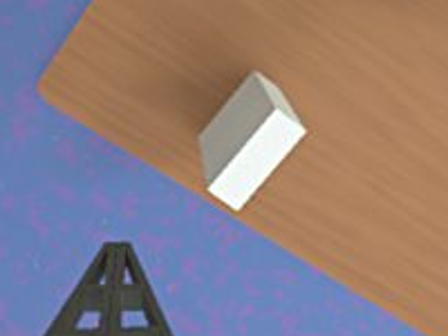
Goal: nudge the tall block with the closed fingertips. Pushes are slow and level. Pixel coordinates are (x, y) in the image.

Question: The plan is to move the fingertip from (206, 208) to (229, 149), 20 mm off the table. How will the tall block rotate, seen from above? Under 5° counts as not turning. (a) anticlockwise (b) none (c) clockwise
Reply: b
